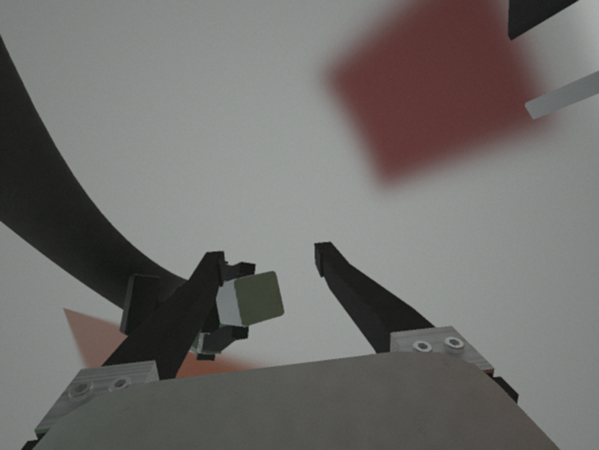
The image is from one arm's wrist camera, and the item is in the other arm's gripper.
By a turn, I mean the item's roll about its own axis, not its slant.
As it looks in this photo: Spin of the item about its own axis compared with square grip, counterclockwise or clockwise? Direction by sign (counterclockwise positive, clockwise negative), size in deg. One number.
19.6
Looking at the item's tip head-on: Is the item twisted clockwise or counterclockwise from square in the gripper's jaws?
Counterclockwise
